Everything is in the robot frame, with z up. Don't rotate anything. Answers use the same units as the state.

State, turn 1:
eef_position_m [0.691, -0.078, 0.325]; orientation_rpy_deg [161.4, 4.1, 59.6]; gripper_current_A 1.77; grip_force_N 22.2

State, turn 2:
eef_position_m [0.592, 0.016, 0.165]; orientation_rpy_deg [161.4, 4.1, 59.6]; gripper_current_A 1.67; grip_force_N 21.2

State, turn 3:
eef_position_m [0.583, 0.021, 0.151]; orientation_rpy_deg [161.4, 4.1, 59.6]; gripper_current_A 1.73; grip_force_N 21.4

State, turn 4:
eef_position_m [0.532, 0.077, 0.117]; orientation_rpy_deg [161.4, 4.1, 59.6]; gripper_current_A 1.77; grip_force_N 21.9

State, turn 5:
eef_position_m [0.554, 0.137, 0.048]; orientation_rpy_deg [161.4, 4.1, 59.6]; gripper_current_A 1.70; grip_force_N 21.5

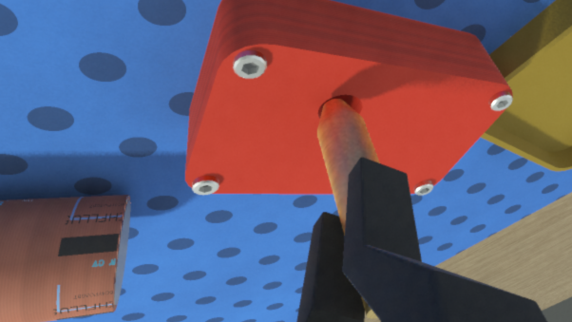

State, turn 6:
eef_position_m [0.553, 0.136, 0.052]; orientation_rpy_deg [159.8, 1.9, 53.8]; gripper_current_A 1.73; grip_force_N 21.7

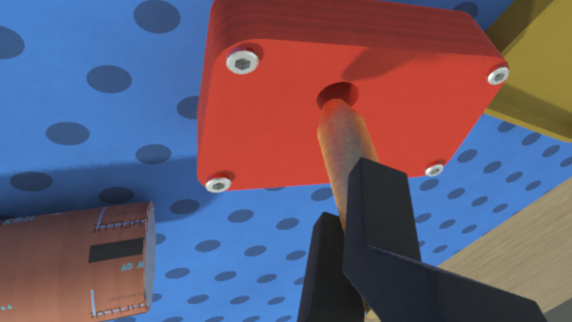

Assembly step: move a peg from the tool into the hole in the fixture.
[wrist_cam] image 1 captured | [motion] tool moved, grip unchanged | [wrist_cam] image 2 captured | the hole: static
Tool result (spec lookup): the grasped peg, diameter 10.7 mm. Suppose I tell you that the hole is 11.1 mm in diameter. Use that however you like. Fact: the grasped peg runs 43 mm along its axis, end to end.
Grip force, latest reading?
21.7 N
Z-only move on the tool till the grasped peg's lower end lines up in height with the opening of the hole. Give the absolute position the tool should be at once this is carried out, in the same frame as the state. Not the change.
[0.553, 0.136, 0.046]
